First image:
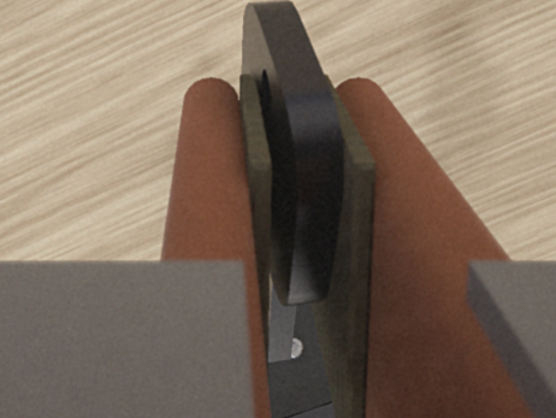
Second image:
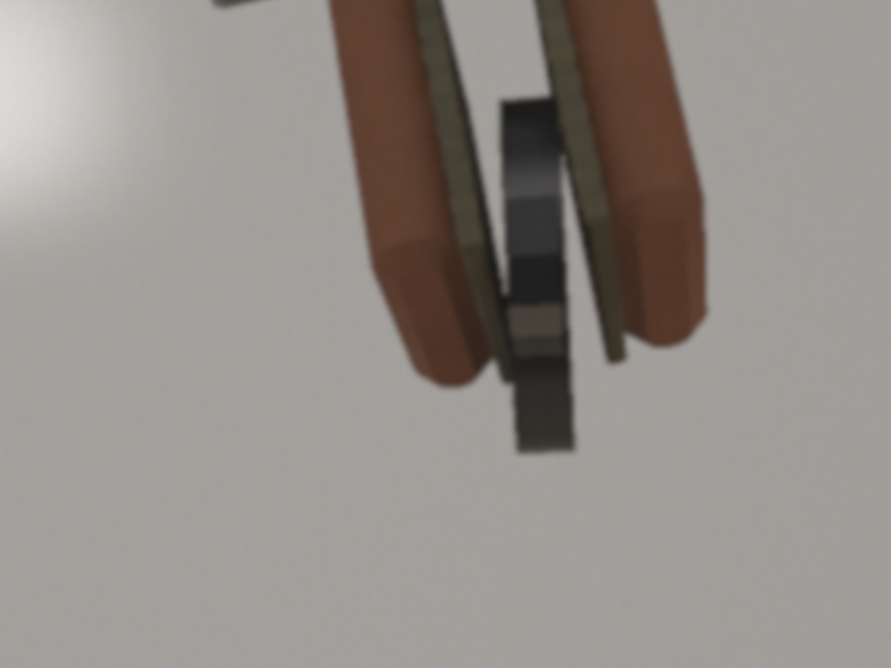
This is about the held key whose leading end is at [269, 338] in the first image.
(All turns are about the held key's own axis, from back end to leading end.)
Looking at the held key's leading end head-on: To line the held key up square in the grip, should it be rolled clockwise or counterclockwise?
counterclockwise
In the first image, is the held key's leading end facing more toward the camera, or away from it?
away
